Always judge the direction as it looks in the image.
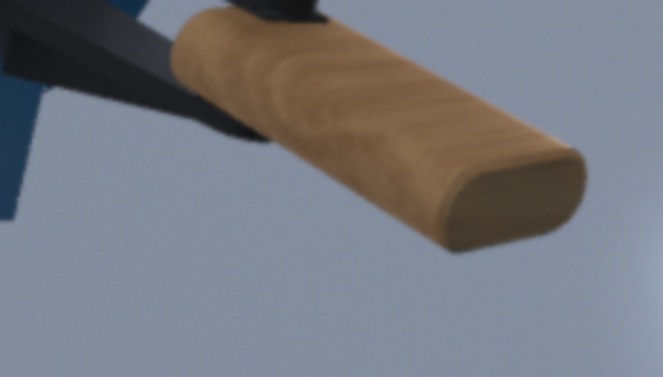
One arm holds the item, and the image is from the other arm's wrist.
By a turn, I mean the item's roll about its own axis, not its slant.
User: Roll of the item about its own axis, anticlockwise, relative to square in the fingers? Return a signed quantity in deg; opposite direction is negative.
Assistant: 6
